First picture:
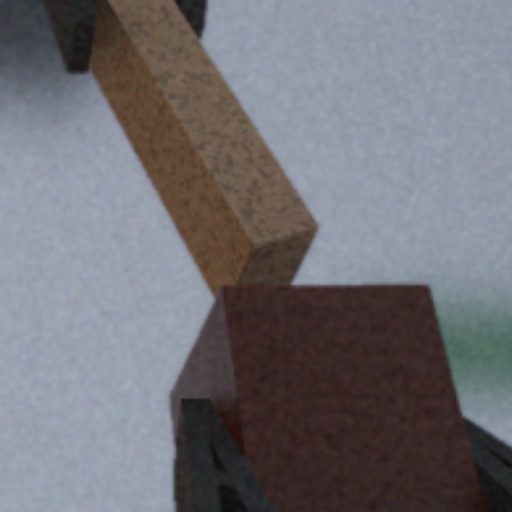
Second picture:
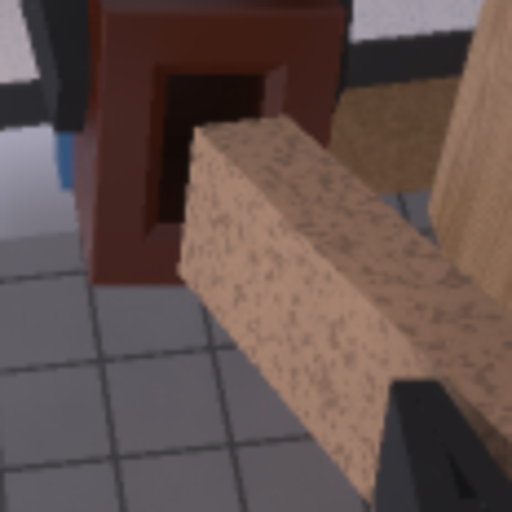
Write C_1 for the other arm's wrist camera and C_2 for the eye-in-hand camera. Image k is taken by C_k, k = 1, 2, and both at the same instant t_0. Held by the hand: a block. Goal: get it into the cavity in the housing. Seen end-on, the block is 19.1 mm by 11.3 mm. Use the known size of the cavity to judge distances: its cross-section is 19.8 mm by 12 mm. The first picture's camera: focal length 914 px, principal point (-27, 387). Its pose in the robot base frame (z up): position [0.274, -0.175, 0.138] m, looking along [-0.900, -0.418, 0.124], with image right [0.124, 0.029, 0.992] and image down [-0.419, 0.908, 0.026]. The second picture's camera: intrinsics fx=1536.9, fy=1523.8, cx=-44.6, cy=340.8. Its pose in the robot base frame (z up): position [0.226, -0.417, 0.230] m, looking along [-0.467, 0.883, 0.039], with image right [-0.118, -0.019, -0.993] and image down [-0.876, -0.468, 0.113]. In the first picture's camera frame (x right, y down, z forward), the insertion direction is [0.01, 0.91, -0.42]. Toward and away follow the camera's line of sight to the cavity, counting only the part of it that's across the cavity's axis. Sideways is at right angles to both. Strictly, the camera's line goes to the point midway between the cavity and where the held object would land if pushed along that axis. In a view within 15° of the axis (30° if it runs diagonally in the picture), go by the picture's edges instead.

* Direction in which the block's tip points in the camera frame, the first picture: [0.30, 0.82, -0.48]
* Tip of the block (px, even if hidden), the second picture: (230, 194)

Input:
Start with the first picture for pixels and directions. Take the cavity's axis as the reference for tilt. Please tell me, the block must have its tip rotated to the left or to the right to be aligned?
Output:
To the left.

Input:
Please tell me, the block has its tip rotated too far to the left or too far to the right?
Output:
Too far to the right.
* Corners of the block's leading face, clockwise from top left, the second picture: (196, 128), (280, 118), (261, 256), (181, 267)

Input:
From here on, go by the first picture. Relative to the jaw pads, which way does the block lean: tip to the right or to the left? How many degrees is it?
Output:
Right, 17°
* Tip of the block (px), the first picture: (270, 275)
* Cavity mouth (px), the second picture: (212, 156)
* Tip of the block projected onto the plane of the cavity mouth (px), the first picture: (282, 344)
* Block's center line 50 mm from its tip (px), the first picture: (149, 70)
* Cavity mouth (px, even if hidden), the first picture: (283, 344)

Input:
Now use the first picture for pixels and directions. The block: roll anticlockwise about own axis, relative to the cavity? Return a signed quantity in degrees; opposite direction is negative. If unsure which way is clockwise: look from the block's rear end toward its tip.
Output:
0
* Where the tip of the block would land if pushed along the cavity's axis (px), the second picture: (213, 156)
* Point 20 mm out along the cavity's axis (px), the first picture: (264, 236)
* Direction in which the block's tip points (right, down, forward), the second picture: [-0.29, -0.53, 0.80]

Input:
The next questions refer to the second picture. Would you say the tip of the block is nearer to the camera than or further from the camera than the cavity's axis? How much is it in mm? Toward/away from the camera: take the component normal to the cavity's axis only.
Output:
Further, 0.1 mm
